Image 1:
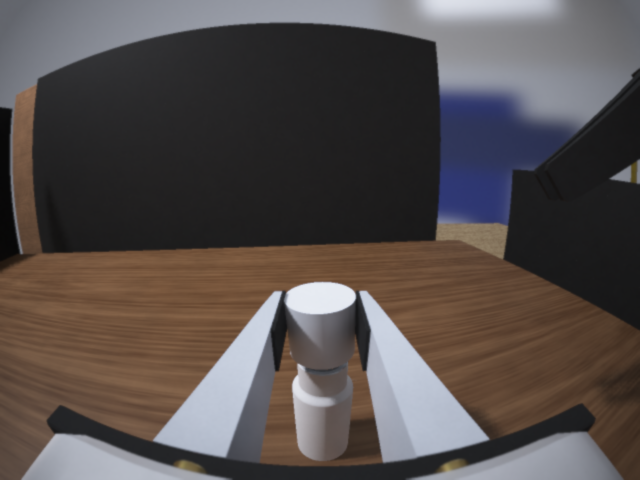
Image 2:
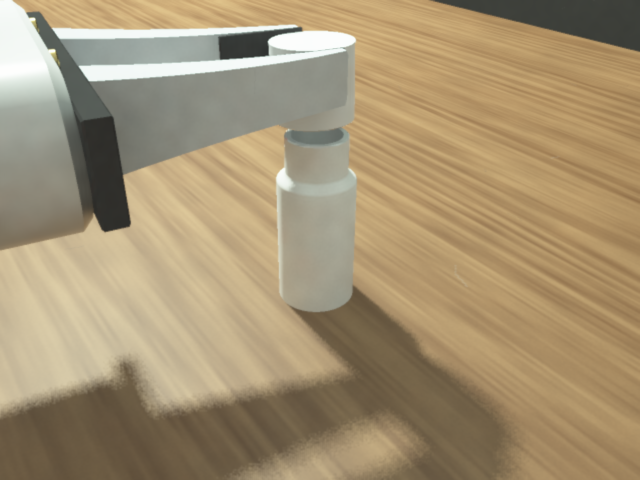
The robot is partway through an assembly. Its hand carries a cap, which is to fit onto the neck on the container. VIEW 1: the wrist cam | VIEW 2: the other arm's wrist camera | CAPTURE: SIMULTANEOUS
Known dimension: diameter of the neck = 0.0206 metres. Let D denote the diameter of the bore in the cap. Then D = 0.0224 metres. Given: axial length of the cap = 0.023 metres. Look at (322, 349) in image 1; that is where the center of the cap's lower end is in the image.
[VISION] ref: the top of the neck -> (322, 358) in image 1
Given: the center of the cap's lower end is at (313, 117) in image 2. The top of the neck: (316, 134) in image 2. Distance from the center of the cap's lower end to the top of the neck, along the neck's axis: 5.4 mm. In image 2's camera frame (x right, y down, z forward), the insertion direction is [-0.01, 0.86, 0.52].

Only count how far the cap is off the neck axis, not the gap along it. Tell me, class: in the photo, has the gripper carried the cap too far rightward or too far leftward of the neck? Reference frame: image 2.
It has carried it too far leftward.
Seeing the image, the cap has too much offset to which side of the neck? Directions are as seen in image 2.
The left
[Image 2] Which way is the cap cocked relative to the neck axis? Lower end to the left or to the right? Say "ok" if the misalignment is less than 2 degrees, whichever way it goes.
ok
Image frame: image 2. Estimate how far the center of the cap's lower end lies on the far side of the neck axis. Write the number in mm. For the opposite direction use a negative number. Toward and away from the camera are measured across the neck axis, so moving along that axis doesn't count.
0
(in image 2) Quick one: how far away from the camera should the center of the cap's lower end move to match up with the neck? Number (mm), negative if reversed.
0
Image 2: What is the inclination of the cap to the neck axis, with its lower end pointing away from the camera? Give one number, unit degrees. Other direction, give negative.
-1.8
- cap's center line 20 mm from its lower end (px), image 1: (320, 304)
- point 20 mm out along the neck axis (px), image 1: (322, 316)
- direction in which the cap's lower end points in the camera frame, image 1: [0.04, 0.97, 0.25]
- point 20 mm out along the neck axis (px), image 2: (317, 70)
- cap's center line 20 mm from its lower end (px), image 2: (312, 52)
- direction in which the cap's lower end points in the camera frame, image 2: [0.02, 0.87, 0.49]
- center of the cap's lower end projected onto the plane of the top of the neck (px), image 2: (313, 134)
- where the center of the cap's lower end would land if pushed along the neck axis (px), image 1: (322, 359)
